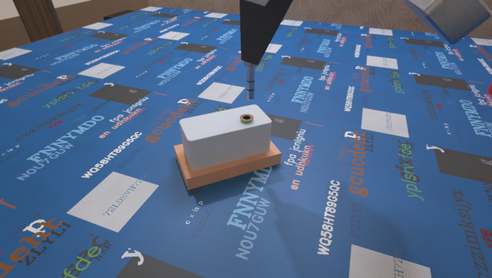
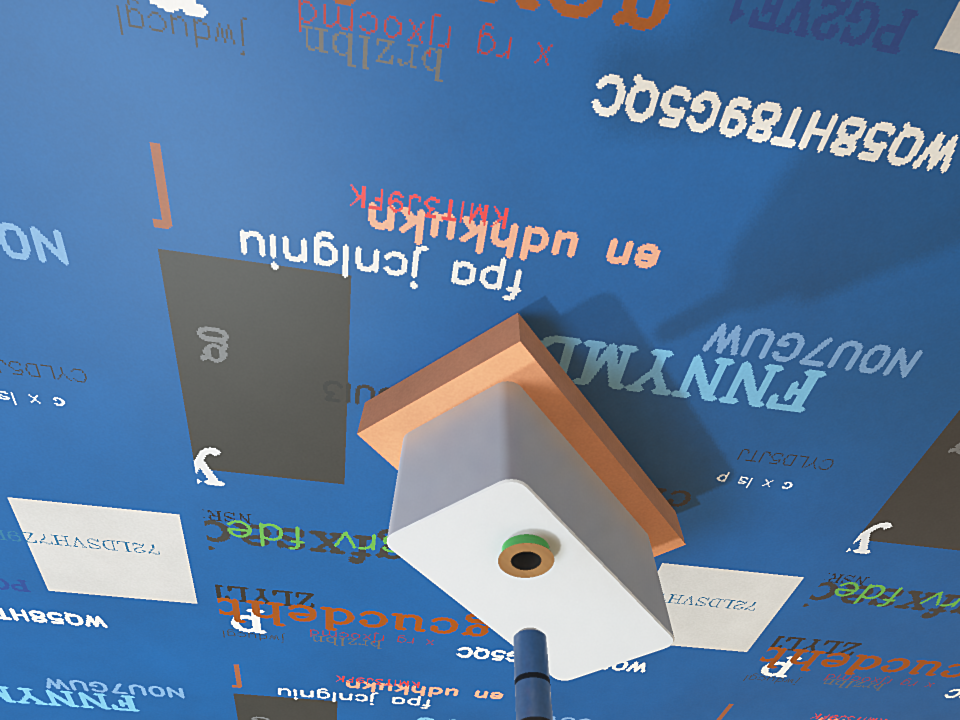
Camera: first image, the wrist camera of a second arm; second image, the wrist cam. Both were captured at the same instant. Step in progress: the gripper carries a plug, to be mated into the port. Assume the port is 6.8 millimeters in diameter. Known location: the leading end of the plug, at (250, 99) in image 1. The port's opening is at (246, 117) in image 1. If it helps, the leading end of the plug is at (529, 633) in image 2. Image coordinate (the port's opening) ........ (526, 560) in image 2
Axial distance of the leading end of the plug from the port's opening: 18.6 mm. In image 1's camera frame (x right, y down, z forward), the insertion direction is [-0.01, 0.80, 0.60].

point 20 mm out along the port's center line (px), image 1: (246, 97)
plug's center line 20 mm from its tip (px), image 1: (250, 76)
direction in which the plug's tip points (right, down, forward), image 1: [-0.01, 0.80, 0.60]
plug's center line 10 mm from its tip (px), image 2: (532, 686)
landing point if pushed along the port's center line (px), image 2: (525, 552)
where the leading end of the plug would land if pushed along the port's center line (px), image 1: (249, 117)
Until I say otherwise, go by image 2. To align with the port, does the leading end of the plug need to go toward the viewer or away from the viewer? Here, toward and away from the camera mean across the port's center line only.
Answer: away
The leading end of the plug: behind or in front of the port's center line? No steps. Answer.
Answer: in front
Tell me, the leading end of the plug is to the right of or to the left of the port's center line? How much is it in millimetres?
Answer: 0.1 mm left
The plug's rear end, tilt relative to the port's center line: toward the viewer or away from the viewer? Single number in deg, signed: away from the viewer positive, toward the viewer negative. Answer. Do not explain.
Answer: 0
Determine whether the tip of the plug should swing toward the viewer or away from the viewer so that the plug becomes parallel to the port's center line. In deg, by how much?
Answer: 0°
